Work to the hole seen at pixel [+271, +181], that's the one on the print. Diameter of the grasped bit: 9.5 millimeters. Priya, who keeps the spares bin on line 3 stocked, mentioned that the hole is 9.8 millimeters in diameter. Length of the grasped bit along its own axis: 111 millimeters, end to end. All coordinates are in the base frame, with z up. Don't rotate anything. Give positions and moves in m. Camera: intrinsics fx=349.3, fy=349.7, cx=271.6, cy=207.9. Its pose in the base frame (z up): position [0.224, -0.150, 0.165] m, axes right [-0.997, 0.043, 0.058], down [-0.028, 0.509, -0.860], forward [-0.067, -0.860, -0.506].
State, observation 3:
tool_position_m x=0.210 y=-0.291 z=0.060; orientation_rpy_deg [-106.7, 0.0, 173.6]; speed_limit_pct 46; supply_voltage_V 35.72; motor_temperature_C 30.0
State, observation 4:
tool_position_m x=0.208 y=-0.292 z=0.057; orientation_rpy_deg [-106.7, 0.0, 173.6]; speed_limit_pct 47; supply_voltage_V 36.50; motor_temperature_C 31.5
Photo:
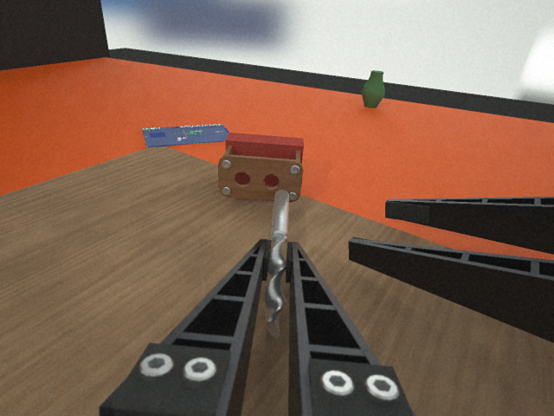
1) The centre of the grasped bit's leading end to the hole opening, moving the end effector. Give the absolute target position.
x=0.215 y=-0.296 z=0.065

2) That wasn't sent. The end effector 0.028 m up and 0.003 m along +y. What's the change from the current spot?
x=0.000 y=0.003 z=0.028

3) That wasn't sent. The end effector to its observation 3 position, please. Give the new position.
x=0.210 y=-0.291 z=0.060
